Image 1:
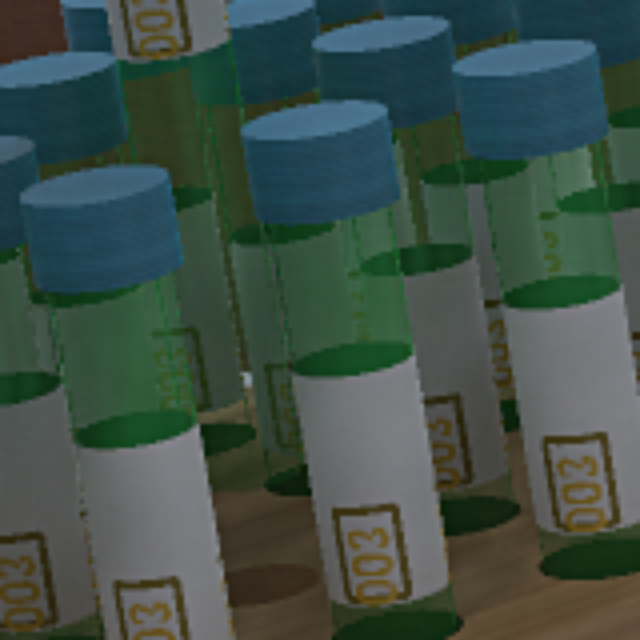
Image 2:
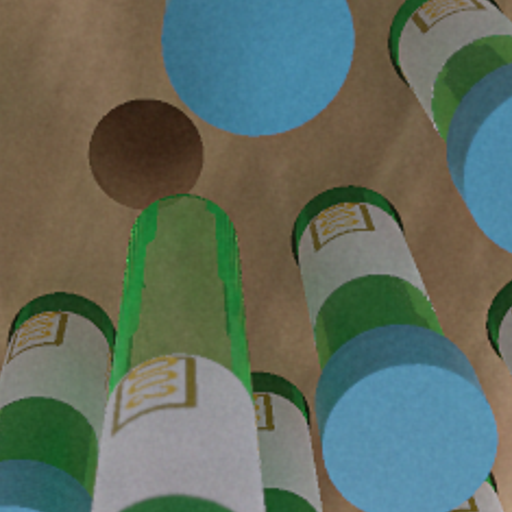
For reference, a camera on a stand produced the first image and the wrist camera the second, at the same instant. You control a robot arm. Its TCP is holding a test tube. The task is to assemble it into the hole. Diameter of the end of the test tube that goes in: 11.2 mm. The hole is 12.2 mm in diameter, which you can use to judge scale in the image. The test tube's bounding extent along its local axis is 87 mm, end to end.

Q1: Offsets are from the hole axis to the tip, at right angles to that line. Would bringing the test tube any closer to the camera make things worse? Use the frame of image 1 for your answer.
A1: No

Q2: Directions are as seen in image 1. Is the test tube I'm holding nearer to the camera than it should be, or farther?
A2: It's farther than it should be.

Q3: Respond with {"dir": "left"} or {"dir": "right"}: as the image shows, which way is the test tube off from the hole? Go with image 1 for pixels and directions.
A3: {"dir": "right"}
